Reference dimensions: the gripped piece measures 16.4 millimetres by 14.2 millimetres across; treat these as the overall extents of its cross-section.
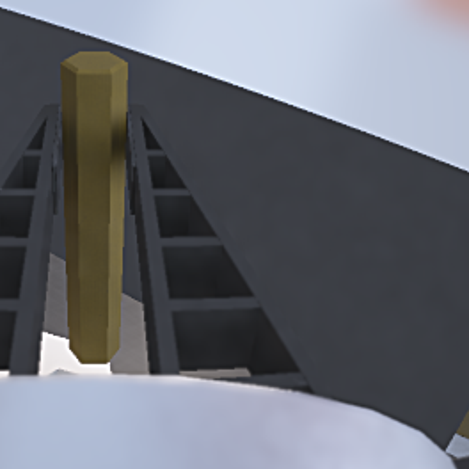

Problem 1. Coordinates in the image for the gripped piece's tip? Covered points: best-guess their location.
(94, 350)
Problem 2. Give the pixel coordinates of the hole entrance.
(71, 382)
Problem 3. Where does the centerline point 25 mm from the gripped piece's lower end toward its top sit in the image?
(94, 293)
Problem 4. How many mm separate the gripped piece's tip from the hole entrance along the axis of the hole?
9 mm
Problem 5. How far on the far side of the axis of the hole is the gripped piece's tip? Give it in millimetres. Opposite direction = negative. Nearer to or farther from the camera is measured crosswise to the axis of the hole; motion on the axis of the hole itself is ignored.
+9
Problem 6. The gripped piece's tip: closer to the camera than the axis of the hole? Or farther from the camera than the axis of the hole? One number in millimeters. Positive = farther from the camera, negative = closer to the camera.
+9
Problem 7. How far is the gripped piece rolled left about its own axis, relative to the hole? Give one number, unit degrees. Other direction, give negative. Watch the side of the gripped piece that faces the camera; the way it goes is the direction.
0
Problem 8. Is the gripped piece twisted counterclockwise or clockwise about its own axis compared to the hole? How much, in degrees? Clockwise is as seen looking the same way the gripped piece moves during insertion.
0 deg
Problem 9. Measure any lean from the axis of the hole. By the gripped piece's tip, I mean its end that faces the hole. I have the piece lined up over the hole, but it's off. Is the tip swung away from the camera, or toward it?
Away from the camera.
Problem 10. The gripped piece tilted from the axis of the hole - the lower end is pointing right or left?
Right
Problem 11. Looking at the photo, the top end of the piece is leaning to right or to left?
left
